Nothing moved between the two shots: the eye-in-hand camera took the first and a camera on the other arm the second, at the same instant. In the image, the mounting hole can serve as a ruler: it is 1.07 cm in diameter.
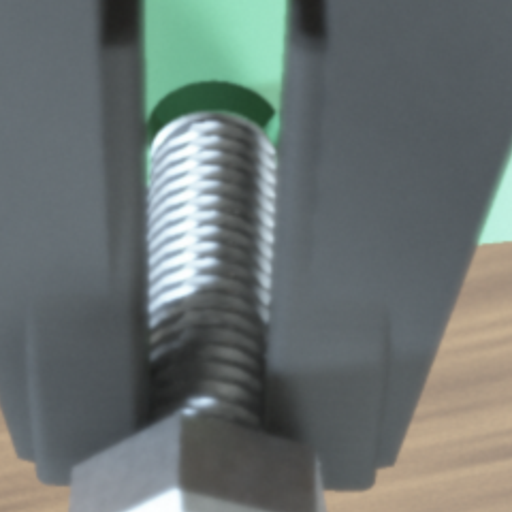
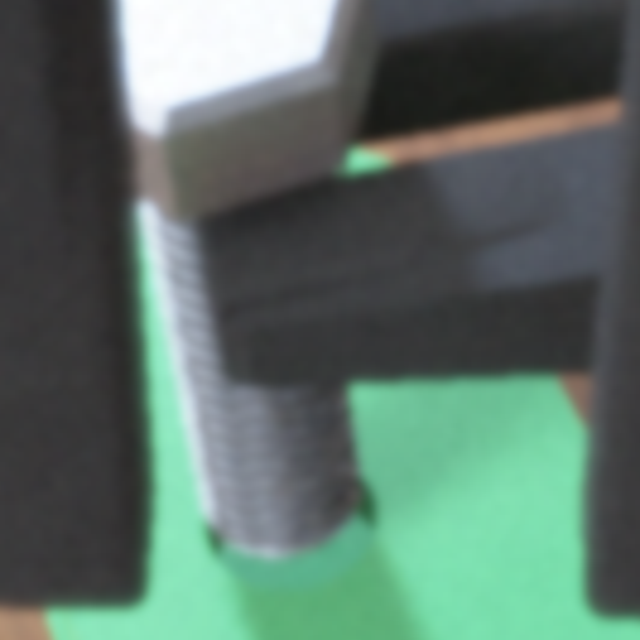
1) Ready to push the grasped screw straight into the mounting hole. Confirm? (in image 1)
Yes. It's lined up and straight, so guide it straight in.
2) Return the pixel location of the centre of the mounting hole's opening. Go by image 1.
(214, 134)
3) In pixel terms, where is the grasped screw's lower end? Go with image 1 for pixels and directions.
(213, 156)
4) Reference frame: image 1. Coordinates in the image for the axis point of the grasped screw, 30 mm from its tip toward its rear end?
(205, 459)
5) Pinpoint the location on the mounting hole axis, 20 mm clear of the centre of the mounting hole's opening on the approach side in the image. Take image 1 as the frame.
(210, 321)
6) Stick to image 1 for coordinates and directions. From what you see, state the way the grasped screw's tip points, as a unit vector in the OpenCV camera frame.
[0.01, -0.77, 0.64]
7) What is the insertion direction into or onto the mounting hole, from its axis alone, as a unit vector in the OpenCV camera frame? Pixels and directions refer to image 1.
[0.01, -0.77, 0.64]
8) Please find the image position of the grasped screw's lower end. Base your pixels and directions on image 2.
(283, 497)
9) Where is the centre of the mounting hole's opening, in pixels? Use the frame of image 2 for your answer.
(291, 519)
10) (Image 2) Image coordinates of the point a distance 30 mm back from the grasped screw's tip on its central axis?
(222, 143)
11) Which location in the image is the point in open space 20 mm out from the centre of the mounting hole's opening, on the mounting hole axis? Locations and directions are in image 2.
(254, 301)
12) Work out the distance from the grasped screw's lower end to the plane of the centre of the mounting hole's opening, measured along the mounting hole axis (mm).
2.3 mm
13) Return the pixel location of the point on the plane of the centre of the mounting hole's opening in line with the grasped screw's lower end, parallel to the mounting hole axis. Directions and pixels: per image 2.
(287, 520)
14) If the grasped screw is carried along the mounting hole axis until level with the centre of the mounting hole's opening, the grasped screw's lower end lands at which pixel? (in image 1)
(213, 137)
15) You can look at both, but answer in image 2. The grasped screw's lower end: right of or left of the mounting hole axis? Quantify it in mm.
Left, 0.2 mm
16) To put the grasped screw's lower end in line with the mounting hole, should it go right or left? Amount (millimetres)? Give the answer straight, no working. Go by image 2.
Right, 0.2 mm
